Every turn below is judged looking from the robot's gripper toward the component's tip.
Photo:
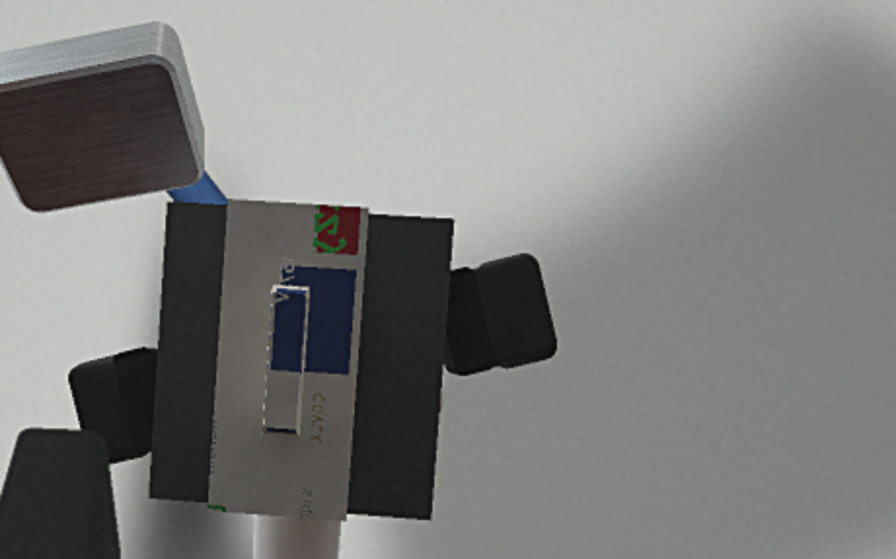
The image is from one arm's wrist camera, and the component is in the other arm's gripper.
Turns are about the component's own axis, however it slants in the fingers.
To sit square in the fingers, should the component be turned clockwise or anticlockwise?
clockwise
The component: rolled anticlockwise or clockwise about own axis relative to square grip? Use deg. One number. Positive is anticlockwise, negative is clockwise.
18
